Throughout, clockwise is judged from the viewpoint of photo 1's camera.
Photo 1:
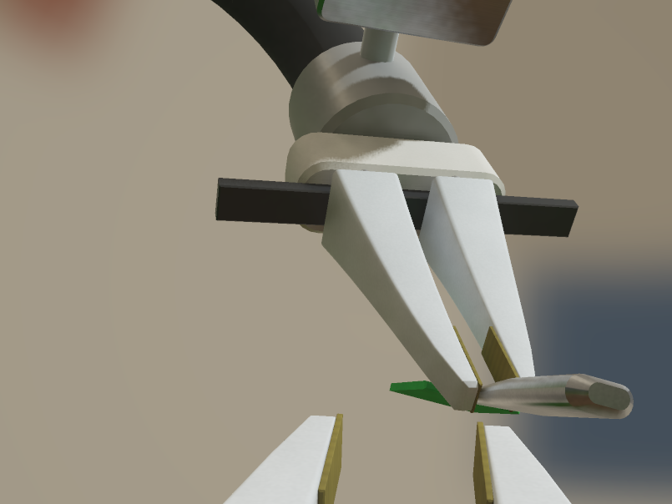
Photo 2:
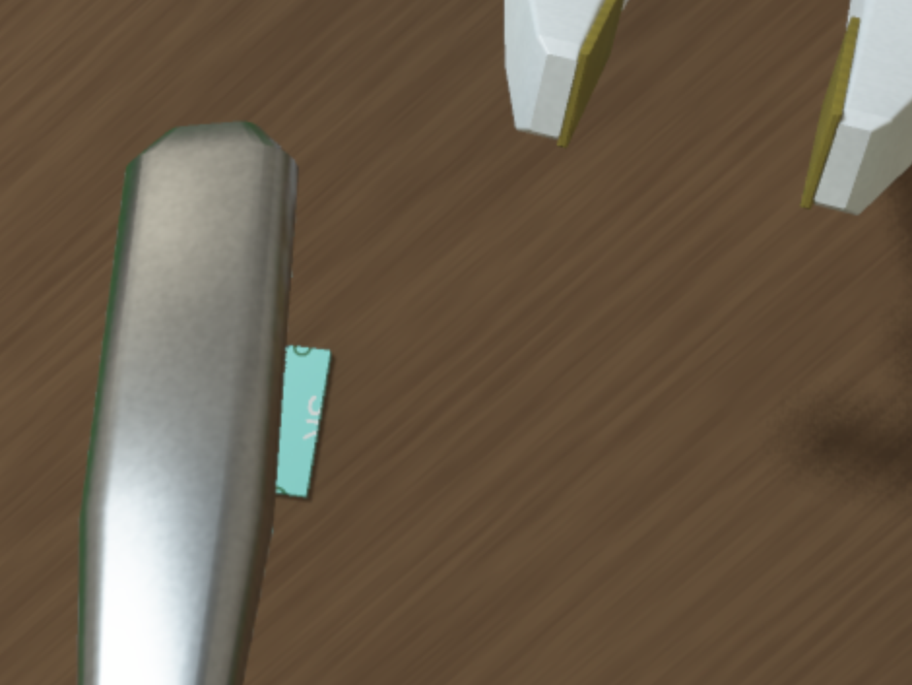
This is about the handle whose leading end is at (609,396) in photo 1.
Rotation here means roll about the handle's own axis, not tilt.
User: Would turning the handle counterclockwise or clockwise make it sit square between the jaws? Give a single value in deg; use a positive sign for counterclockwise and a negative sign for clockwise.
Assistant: 15
